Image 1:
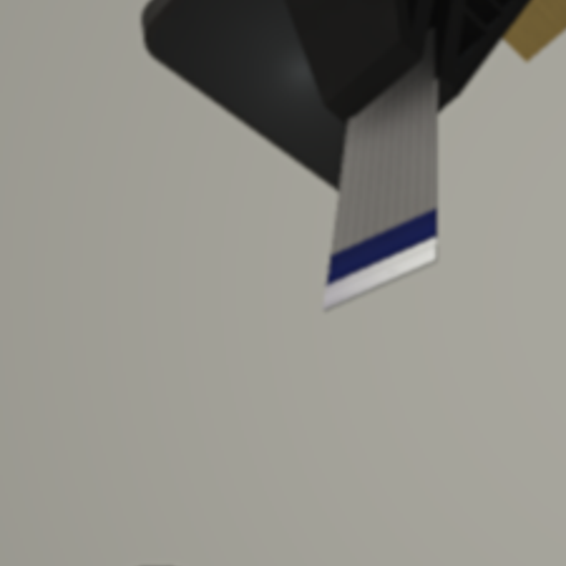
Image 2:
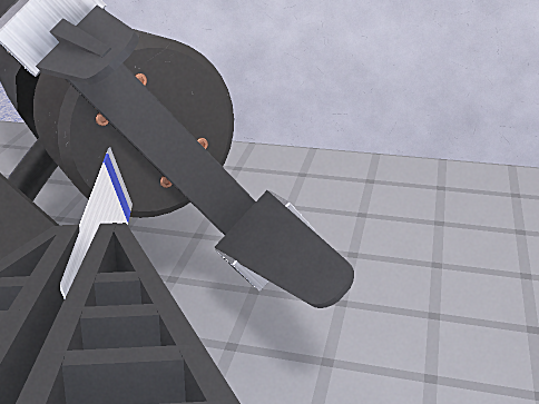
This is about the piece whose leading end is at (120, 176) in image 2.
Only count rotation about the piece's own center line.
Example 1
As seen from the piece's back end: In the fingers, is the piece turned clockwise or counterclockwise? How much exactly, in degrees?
Counterclockwise, 16 degrees
